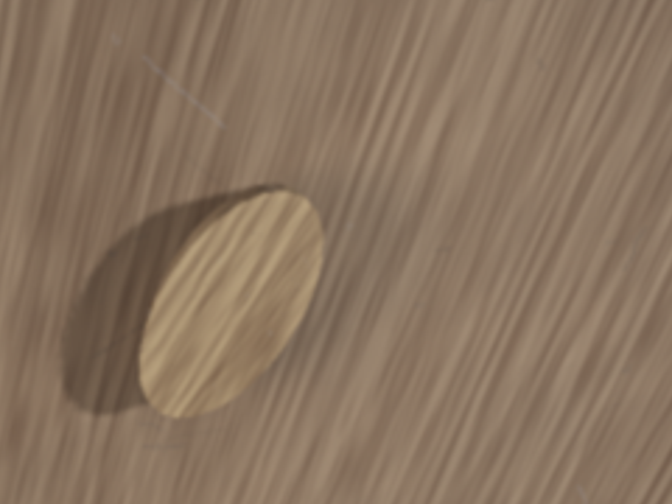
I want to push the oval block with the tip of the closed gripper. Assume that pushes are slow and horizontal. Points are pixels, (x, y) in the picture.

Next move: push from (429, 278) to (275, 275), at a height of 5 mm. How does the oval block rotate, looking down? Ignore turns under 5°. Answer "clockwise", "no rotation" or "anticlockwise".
anticlockwise
